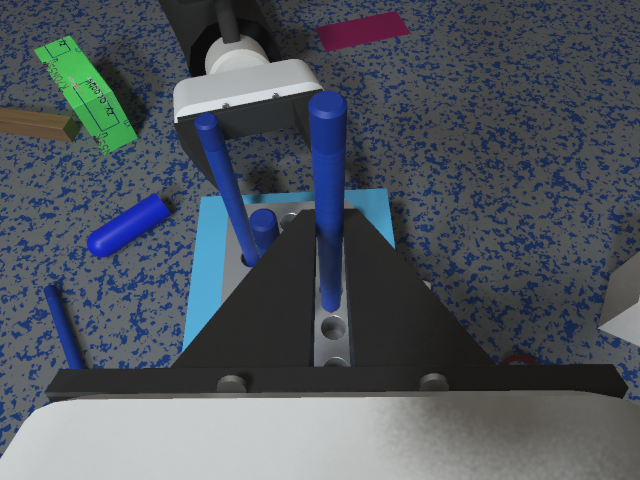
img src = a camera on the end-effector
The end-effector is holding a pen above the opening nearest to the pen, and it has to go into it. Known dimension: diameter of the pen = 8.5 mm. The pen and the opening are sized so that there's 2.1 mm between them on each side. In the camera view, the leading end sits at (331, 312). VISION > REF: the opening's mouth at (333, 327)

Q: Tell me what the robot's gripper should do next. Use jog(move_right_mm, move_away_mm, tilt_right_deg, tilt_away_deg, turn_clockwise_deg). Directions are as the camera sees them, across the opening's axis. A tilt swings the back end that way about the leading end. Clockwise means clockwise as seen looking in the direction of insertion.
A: jog(1.0, 1.1, 0, 0, 0)
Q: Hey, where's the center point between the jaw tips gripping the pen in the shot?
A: (329, 217)
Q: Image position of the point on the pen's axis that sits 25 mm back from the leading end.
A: (330, 290)
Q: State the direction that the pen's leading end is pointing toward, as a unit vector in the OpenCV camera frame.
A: [0.03, 0.50, 0.86]
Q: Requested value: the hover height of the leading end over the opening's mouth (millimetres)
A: 24.2
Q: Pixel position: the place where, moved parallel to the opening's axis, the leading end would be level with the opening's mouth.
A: (331, 329)
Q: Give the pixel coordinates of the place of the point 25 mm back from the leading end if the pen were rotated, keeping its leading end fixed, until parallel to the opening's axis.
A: (330, 290)
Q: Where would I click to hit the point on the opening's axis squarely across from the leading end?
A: (333, 310)
